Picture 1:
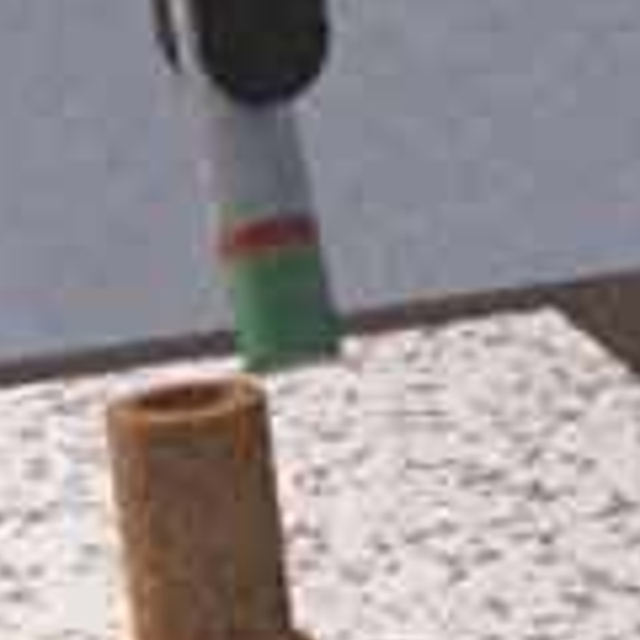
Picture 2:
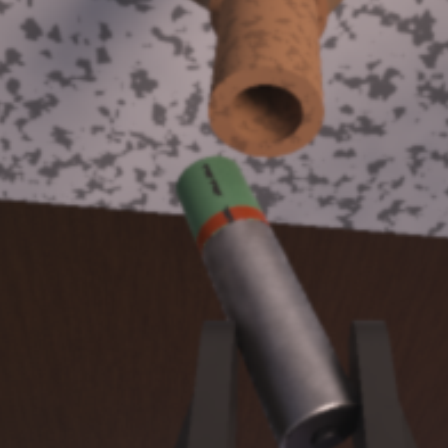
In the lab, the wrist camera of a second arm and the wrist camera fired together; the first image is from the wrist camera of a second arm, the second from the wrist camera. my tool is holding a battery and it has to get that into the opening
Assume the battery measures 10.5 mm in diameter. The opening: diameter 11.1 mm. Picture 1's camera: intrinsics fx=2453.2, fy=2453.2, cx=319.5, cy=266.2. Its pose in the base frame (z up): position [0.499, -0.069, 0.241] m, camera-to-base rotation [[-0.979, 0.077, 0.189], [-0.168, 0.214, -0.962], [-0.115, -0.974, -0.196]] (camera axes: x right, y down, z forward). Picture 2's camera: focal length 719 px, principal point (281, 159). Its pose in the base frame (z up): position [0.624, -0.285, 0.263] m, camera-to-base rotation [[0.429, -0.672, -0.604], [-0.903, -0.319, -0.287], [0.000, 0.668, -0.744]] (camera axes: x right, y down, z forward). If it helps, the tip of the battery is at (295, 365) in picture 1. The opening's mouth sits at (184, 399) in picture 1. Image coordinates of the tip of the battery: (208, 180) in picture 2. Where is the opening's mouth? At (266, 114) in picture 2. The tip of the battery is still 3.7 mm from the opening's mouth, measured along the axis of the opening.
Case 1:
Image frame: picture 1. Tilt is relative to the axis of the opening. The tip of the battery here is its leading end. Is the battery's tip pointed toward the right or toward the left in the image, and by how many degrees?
Toward the right, 4°

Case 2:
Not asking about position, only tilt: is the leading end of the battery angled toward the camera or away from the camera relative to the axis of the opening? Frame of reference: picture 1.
Toward

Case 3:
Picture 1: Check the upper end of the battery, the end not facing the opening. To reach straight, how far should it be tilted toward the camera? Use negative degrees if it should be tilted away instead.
21°

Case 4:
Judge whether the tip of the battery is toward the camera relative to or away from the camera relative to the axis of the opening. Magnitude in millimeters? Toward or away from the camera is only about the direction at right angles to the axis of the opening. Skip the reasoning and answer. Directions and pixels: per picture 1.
Toward, 6.7 mm
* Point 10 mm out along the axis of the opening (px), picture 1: (172, 306)
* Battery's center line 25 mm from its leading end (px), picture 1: (246, 131)
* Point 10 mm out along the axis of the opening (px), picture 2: (265, 159)
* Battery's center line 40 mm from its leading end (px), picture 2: (309, 402)
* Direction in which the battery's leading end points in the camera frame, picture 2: [-0.36, -0.62, 0.69]
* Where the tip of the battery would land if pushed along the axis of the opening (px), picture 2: (209, 164)
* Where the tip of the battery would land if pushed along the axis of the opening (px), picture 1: (299, 400)
